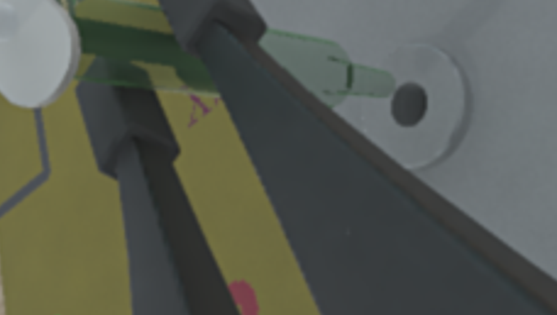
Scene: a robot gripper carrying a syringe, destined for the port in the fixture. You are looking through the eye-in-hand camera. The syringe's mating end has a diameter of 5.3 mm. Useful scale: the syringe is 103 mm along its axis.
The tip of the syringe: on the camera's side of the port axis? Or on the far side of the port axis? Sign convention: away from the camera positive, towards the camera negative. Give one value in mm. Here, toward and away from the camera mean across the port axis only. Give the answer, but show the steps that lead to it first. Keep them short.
Leading end at [382, 84], port at [408, 104]
Gap along the axis ≈ 4.6 mm
Pushed straight in, it lands at [403, 91]
Its miss has a component of 8.8 px away from the camera
Scale that way ≈ 5.15 px/mm
Offset = 8.8 / 5.15 = 1.7 mm
So: +1.7

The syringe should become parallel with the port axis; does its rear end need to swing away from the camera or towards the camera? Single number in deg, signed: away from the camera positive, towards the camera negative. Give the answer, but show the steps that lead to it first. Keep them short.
If it were straight, the syringe would be seen about 44° from end-on
It's seen about 26° from end-on
Its rear end leans 44 - 26 = 18° towards the camera, so its leading end points away from the camera
So: +18

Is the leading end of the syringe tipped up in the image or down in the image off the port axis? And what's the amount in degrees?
4 degrees up

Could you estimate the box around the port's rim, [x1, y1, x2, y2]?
[390, 81, 427, 127]

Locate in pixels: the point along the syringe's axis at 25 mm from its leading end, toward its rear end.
[299, 70]

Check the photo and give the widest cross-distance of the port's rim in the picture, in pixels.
46

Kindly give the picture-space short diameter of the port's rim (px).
37

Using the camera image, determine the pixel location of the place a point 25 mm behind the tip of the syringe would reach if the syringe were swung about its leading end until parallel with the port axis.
[259, 44]
